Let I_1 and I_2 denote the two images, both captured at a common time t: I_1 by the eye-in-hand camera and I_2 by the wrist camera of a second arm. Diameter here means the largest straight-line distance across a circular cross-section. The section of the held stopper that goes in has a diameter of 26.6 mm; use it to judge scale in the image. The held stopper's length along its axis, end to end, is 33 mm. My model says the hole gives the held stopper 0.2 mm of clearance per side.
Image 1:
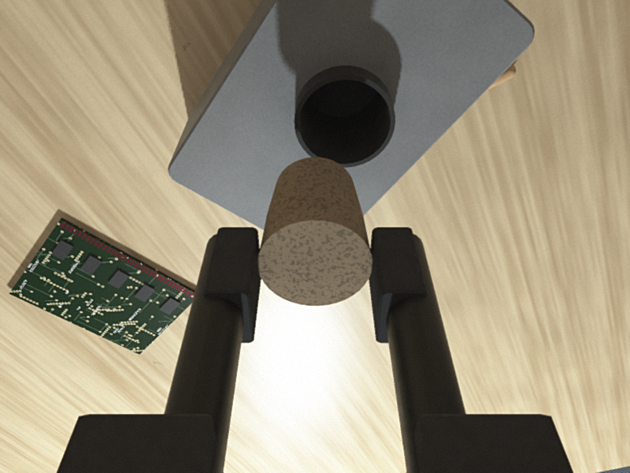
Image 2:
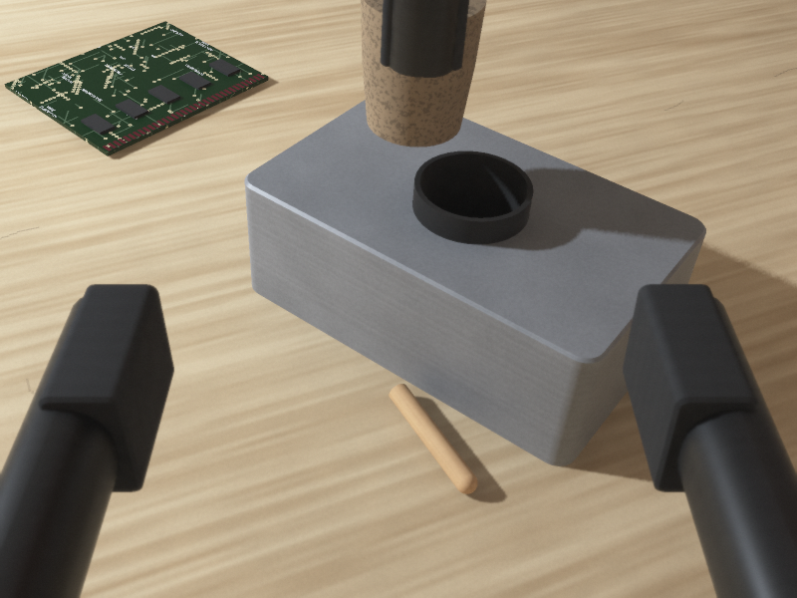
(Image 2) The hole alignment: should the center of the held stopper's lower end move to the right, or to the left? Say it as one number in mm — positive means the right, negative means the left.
16.4

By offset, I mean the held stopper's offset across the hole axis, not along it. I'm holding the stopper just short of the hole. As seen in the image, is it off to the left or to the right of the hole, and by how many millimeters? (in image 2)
To the left, 16.4 mm

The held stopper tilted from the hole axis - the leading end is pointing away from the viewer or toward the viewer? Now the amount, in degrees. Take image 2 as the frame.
0.0 degrees

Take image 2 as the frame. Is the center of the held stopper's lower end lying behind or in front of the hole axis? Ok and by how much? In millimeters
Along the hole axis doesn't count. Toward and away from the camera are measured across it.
Behind, 7.4 mm

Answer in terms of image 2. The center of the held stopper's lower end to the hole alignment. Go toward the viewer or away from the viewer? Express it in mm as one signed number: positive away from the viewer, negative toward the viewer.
-7.4
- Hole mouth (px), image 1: (344, 124)
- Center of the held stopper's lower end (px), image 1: (315, 191)
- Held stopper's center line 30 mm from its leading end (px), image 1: (315, 258)
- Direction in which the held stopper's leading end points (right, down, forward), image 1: [0.00, -0.63, 0.78]
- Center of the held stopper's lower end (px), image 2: (414, 120)
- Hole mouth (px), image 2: (473, 184)
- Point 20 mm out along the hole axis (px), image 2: (483, 115)
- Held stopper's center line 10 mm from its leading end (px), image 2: (416, 84)
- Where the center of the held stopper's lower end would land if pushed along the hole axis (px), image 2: (410, 161)
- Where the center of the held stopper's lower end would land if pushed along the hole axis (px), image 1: (315, 170)

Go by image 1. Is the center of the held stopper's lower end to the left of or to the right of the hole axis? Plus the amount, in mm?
Left, 9.6 mm

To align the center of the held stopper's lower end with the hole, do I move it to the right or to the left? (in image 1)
Right
